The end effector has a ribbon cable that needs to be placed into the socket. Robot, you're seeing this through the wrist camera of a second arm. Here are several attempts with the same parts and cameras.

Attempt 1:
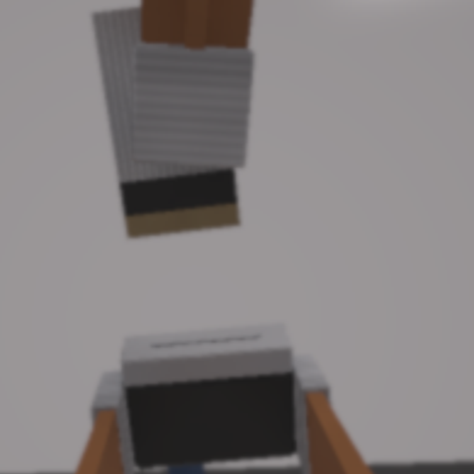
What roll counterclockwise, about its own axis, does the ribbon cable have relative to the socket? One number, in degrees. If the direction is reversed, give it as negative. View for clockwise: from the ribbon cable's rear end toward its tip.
-1
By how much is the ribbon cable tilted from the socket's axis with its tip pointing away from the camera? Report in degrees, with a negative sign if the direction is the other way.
0
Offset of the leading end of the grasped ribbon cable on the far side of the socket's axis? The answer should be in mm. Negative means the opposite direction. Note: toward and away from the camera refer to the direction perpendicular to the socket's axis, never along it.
0.0
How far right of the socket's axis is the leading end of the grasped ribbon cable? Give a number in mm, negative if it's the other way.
-2.1
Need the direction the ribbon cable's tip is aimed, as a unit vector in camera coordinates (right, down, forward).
[0.12, 0.92, 0.38]

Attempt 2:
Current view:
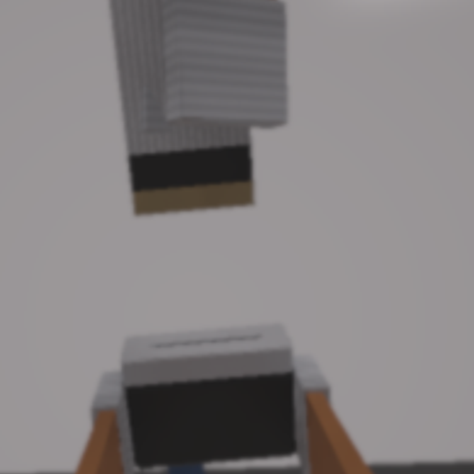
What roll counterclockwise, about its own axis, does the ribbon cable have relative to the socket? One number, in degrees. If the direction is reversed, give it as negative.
1
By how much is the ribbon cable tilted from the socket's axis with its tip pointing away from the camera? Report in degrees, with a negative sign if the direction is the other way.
0
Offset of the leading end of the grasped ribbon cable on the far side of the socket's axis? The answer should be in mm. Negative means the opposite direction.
-5.8
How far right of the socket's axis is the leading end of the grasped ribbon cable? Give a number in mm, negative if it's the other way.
0.1
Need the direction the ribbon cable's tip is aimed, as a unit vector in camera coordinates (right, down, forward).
[0.09, 0.92, 0.37]

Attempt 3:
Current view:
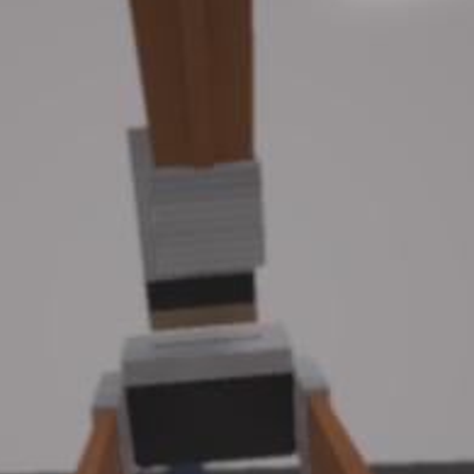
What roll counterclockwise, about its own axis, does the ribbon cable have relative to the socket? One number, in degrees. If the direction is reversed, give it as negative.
0
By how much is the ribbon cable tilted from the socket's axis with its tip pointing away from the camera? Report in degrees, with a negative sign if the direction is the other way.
0
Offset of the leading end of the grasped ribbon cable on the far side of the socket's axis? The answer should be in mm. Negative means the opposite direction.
0.0
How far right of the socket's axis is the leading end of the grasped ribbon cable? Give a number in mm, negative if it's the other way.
0.0
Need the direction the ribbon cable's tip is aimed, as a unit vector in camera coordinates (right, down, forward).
[0.09, 0.92, 0.37]

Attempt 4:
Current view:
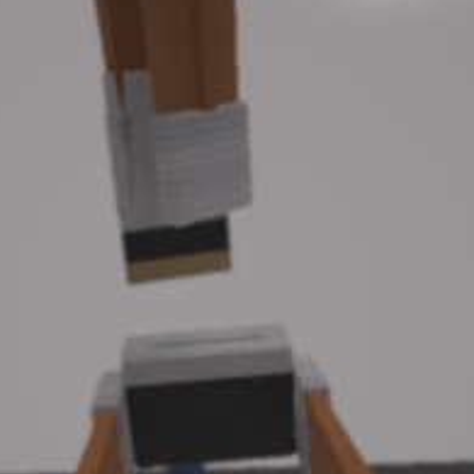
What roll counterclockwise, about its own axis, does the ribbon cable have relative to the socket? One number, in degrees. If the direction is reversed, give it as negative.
13
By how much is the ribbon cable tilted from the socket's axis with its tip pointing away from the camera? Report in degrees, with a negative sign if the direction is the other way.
-3
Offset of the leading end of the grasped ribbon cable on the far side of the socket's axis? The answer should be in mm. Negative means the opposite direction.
4.1
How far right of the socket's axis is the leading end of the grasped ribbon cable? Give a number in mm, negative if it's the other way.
-3.5
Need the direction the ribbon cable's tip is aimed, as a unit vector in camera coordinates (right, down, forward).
[0.09, 0.94, 0.32]

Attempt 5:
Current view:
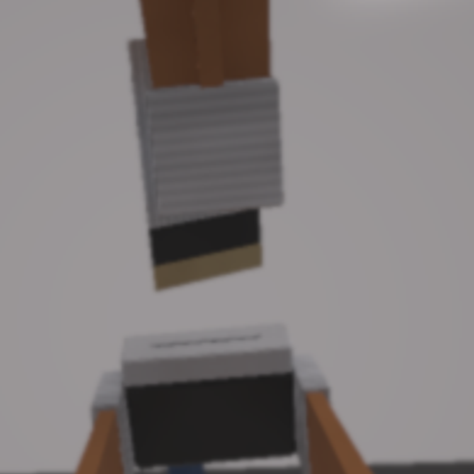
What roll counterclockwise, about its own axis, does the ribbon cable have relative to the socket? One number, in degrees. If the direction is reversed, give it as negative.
27
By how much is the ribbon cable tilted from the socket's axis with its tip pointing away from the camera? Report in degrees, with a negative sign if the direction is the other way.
-3
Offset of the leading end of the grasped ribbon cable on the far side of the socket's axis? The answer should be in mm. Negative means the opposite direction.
-12.2
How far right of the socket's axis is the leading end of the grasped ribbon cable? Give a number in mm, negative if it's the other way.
1.9
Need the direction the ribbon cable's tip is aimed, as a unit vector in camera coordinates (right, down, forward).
[0.09, 0.94, 0.33]

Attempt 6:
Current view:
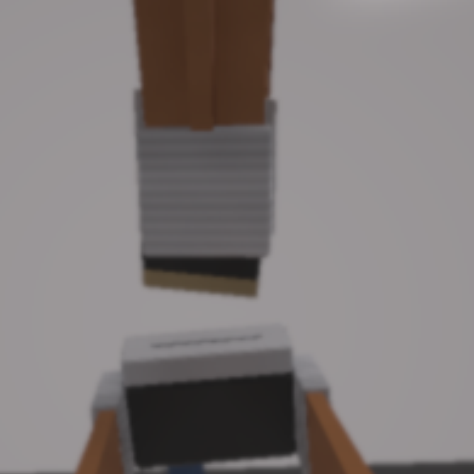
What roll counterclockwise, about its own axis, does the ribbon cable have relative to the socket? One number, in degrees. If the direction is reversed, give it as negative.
-10
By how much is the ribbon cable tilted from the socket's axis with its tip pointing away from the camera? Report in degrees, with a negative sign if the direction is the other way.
23
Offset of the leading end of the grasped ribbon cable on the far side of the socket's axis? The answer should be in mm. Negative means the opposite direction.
-5.5
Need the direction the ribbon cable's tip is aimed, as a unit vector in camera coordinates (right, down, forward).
[-0.01, 0.71, 0.71]

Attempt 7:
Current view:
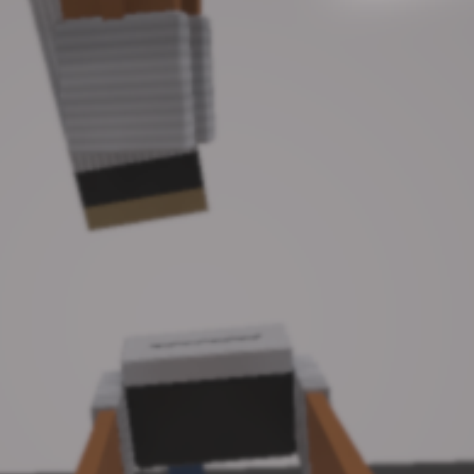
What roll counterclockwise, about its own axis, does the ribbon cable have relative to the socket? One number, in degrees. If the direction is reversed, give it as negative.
0
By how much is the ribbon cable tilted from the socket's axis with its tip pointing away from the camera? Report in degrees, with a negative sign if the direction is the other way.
7
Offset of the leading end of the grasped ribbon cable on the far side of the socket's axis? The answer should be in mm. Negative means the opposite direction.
-7.6
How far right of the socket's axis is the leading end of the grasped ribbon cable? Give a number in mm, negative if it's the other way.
-7.8
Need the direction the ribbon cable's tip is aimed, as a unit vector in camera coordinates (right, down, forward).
[0.17, 0.86, 0.49]

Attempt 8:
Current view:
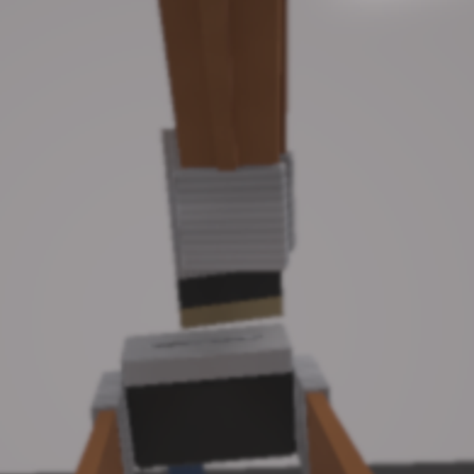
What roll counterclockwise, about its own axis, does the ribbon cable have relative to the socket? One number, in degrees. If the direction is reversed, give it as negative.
7
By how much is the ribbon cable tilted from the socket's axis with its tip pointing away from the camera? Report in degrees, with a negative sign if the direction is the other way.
-2
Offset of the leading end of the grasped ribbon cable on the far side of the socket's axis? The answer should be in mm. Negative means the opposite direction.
3.9
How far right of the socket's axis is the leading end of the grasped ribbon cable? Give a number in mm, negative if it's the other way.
5.4
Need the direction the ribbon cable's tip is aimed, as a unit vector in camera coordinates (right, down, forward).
[0.09, 0.94, 0.34]
